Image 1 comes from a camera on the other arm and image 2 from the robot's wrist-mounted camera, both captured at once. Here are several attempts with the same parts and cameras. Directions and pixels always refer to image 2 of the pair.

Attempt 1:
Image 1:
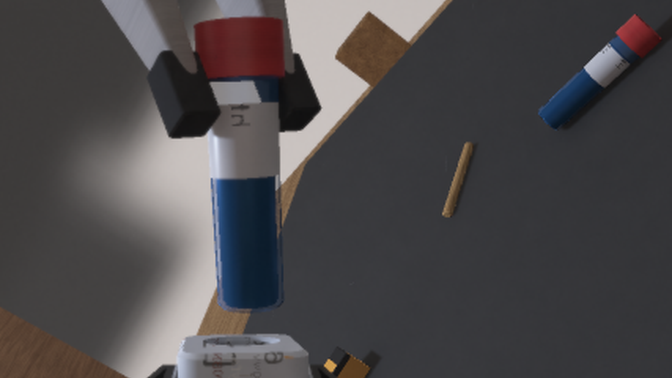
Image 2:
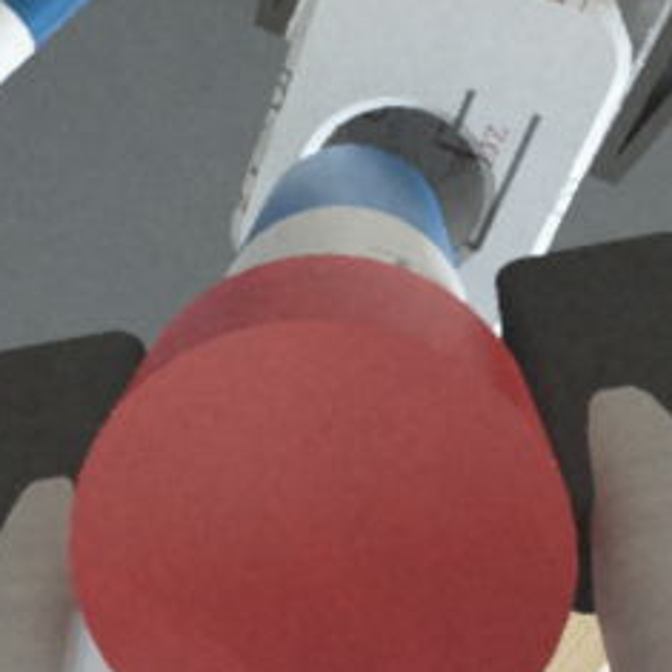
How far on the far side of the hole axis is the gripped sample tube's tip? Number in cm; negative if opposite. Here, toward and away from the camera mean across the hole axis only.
+0.18
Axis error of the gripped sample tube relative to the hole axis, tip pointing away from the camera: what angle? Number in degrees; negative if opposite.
+11
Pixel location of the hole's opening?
x=393, y=195

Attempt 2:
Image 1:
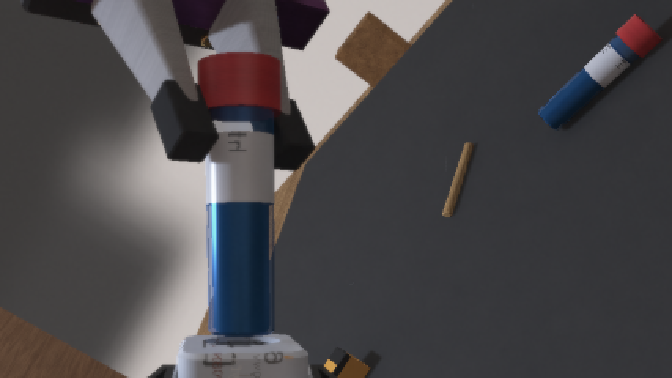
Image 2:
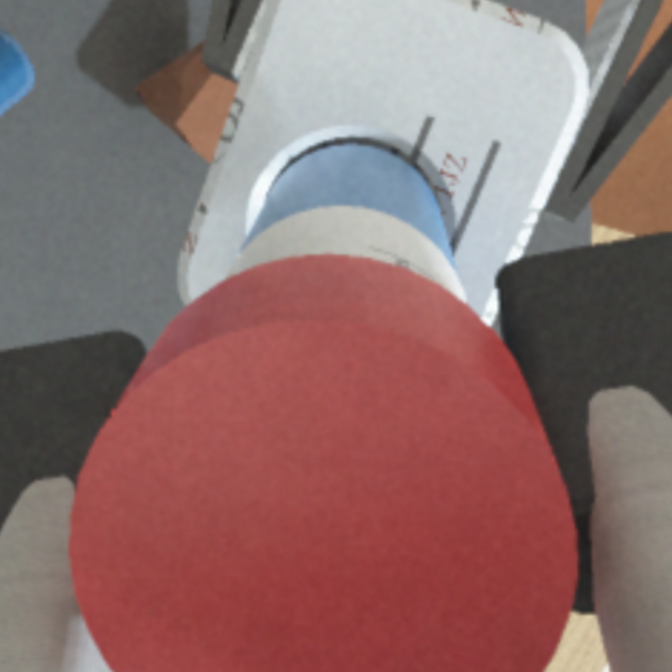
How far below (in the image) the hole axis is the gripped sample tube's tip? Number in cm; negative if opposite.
0.00
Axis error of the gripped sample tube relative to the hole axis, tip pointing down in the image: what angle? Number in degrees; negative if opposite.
0
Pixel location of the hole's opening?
x=350, y=230

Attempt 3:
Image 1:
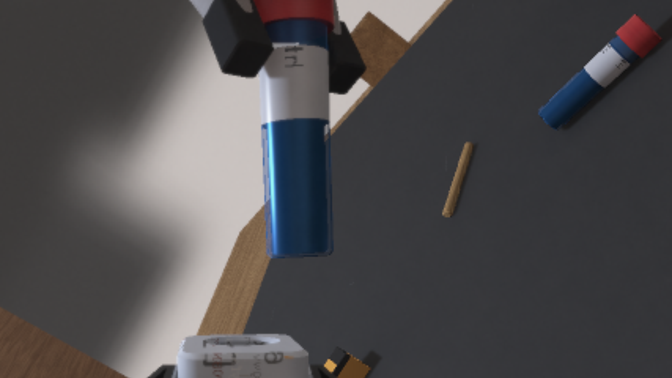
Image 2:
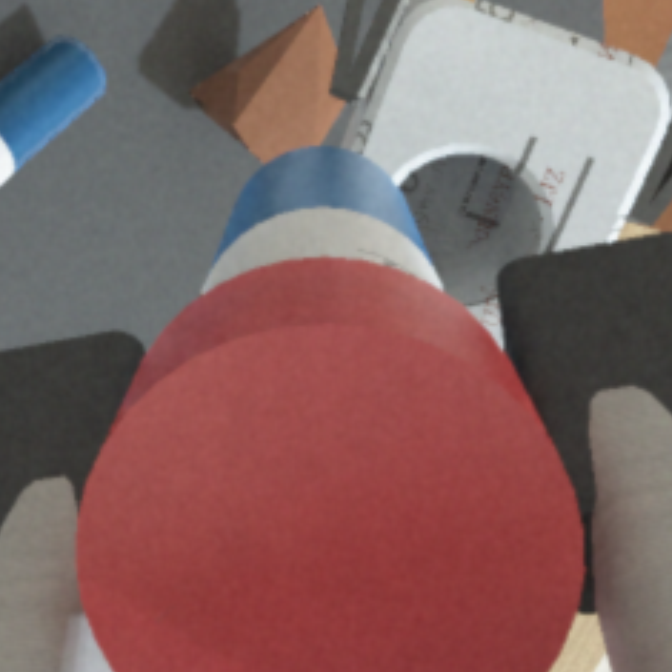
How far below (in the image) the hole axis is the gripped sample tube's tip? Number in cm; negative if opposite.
-0.41
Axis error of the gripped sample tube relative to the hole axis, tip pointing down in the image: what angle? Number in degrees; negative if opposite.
0
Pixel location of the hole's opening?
x=462, y=234

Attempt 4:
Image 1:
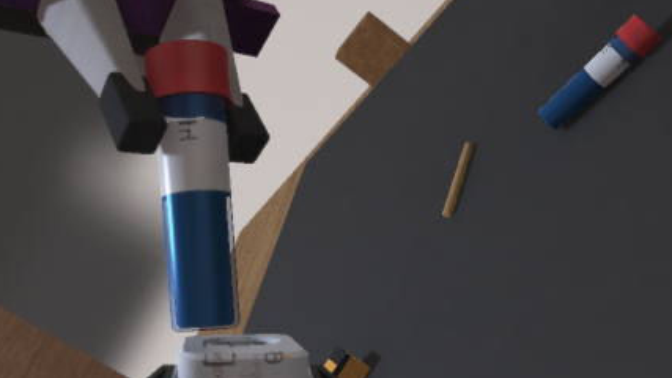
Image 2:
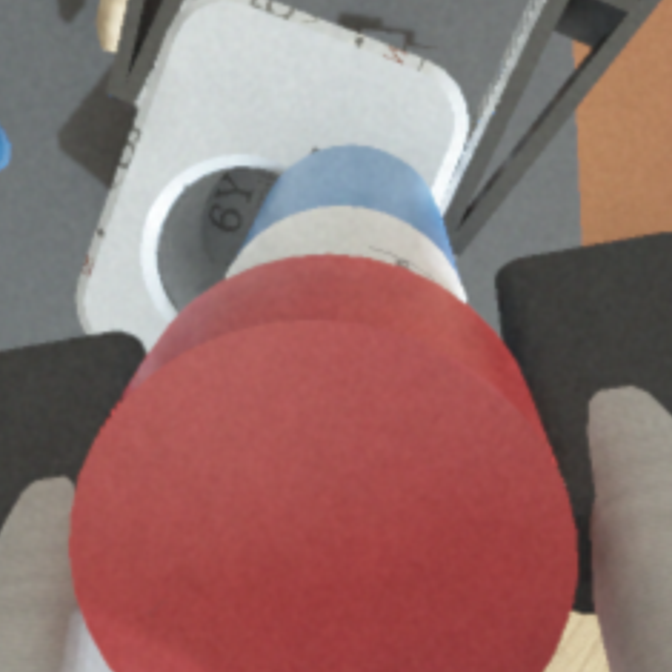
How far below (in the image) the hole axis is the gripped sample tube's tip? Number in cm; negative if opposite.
-0.27
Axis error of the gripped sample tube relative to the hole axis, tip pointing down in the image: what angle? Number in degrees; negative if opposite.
-6
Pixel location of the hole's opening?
x=240, y=256
